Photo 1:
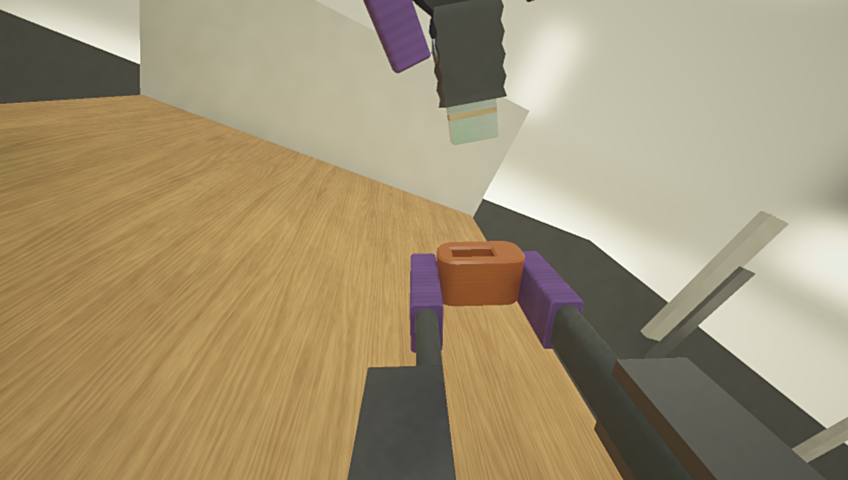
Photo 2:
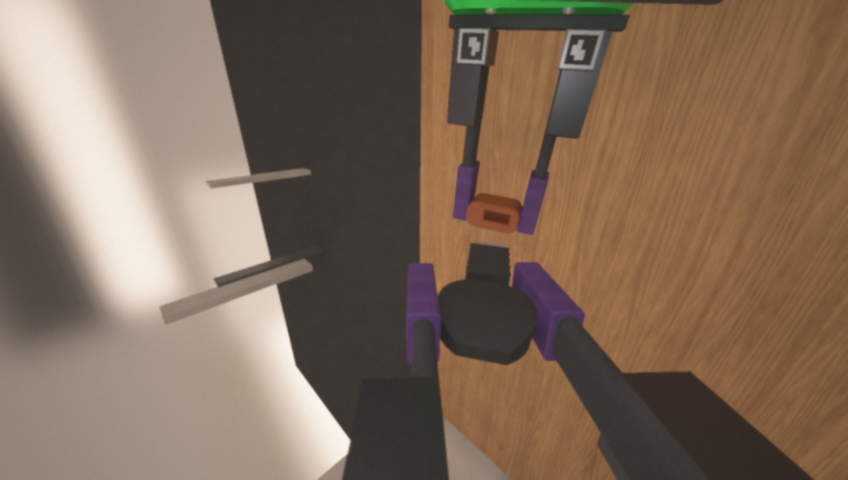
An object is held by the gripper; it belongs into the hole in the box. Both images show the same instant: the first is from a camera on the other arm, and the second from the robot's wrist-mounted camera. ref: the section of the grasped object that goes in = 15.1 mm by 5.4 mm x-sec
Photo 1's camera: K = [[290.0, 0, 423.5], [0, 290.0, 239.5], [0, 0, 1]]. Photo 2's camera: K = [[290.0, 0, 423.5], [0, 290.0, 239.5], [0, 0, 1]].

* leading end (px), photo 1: x=473, y=140
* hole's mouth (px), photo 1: x=472, y=251
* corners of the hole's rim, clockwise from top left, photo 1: x=451, y=247, x=491, y=246, x=495, y=255, x=453, y=256
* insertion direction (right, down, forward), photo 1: [0.00, 0.90, 0.44]
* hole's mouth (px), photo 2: x=496, y=218
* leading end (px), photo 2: x=488, y=246
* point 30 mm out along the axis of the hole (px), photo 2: x=487, y=237
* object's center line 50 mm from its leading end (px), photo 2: x=484, y=309
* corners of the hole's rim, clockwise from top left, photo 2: x=484, y=210, x=510, y=215, x=508, y=225, x=483, y=220
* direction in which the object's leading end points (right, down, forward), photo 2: [0.22, -0.48, 0.85]
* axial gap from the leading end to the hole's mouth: 42.9 mm
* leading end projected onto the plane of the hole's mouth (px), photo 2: x=501, y=217
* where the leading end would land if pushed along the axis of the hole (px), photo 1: x=466, y=252

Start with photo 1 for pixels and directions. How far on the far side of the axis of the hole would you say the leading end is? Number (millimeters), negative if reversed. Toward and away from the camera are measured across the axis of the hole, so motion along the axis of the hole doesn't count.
-1.8

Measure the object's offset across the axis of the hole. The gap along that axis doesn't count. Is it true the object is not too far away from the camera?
Yes

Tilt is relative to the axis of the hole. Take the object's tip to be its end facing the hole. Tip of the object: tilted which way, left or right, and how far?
9° to the right

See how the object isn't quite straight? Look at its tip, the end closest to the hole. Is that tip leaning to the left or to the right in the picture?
Right

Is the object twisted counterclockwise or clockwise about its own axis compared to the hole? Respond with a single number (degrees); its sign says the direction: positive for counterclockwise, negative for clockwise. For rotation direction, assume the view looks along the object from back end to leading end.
2

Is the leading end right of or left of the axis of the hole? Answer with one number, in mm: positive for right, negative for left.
-2.5

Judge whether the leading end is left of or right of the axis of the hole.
left

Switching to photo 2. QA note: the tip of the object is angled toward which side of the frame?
Left

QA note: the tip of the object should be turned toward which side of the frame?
Right
